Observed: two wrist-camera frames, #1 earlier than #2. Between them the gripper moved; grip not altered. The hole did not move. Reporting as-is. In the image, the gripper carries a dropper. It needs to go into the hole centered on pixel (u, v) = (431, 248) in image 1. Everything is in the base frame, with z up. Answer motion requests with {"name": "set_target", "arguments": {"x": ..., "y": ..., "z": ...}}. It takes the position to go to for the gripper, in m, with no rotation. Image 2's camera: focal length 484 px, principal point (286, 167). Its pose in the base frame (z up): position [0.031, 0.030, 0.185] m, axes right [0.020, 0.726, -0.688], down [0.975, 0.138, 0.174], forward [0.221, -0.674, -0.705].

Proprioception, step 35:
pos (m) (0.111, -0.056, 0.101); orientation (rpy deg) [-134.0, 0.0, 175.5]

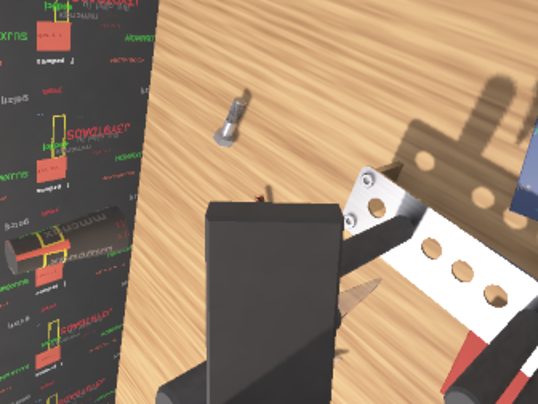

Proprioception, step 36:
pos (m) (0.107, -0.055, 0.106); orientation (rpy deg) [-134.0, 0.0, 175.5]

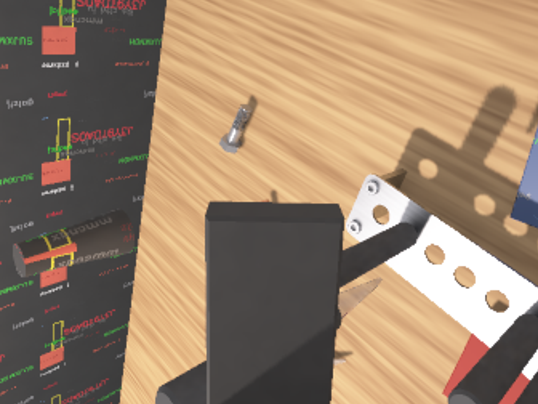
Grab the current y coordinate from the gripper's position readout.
-0.055 m

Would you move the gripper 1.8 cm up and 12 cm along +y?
{"name": "set_target", "arguments": {"x": 0.107, "y": 0.065, "z": 0.124}}

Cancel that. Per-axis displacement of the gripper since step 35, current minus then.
(-0.004, 0.001, 0.005)
